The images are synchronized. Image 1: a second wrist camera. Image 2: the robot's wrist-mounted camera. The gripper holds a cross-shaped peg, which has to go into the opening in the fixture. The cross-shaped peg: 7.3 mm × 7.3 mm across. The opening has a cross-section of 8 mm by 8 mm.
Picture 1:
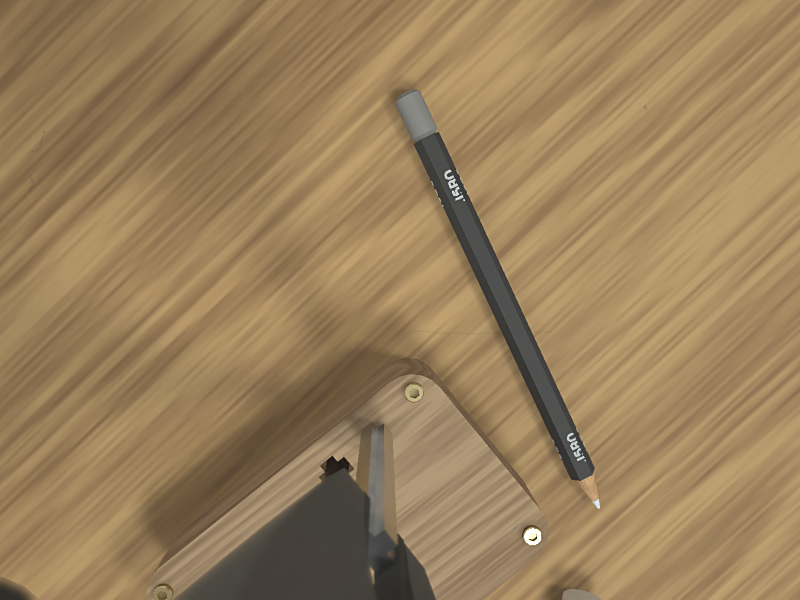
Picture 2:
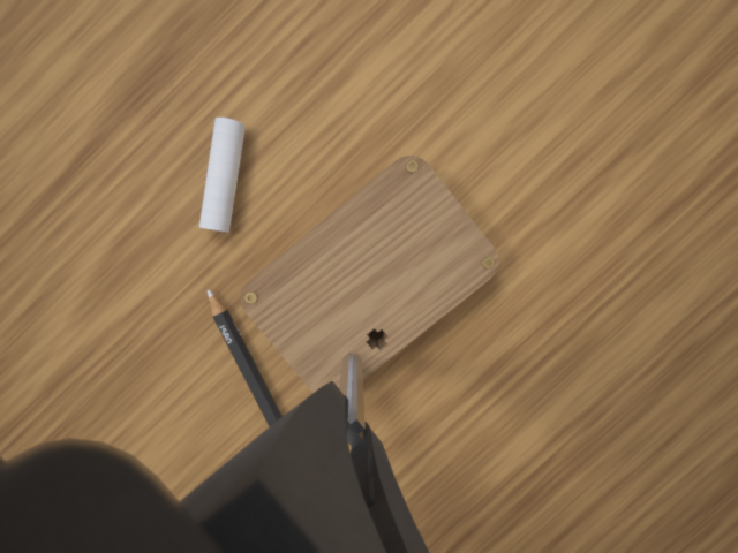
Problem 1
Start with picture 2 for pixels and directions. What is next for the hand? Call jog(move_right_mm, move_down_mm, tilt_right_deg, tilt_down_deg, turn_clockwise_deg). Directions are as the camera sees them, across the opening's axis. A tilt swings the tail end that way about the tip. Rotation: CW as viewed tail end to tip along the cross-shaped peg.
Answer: jog(9.6, -8.8, -1, -1, -2)
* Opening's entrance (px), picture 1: x=336, y=473
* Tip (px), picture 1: x=376, y=437
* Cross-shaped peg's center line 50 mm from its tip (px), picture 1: x=373, y=521
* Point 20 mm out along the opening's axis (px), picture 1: x=331, y=506
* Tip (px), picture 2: x=352, y=361
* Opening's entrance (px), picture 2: x=377, y=339
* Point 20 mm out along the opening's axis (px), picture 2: x=379, y=351
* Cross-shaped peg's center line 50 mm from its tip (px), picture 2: x=349, y=414
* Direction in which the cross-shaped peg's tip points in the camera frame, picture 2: [-0.03, -0.08, 1.00]
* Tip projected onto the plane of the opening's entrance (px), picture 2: x=352, y=361
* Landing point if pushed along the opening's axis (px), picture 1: x=376, y=437
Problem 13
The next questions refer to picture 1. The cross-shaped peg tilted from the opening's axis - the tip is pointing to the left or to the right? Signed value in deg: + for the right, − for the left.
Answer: 0.9
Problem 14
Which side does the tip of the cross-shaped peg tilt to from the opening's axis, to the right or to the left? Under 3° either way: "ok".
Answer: ok
